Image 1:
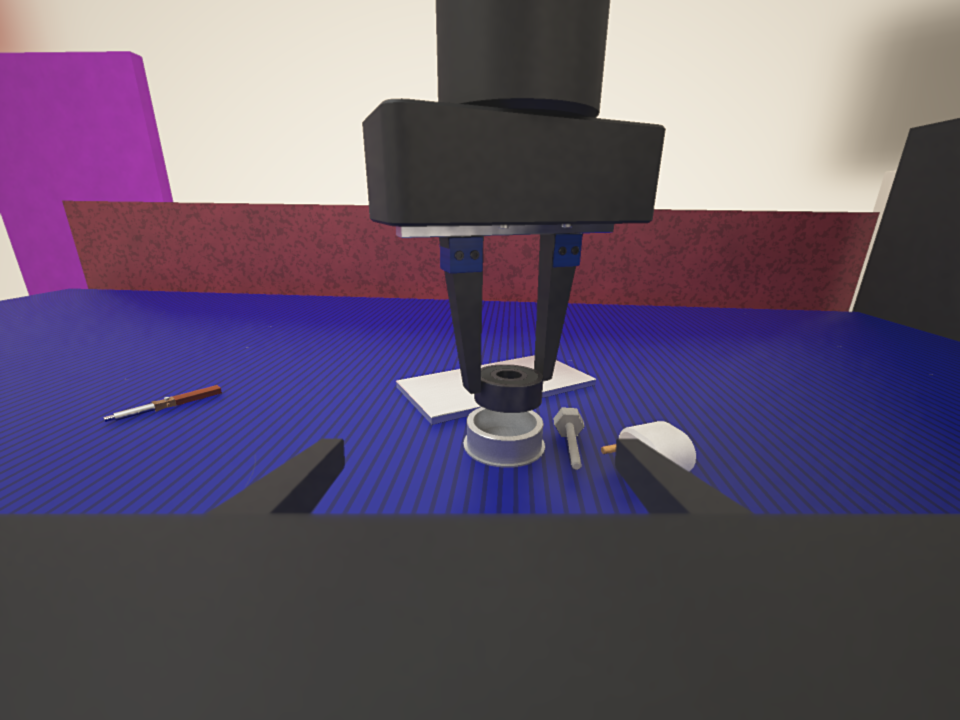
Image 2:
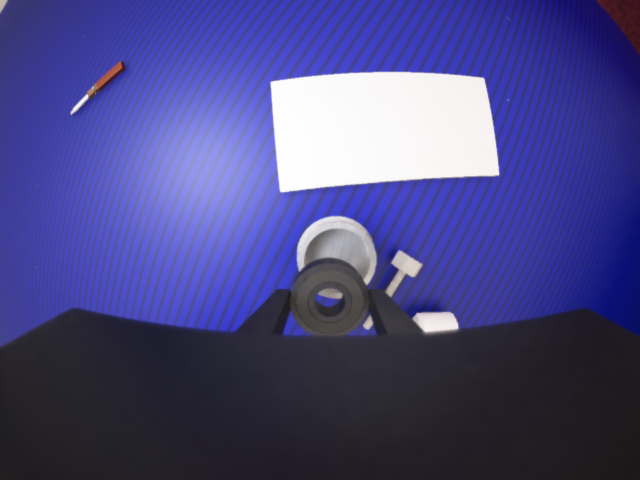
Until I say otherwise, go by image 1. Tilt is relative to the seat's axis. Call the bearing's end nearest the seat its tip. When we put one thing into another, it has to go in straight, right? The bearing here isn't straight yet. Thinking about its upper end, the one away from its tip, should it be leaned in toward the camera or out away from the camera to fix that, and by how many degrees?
In toward the camera, 2.6 degrees.
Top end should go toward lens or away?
toward
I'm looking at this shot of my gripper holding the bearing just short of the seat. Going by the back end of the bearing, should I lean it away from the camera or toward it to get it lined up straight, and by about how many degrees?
Toward the camera, 2.6°
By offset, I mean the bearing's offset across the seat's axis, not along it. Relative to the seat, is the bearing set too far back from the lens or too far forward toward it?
Too far forward toward the lens, 14.0 mm.
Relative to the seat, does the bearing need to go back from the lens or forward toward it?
Back from the lens, 14.0 mm.
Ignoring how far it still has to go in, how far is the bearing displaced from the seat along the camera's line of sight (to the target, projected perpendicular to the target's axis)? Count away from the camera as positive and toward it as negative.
-14.0 mm
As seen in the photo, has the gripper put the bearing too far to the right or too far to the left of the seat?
It has put it too far to the right.
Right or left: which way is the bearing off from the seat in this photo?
It's off to the right.
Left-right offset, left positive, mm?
-1.3 mm
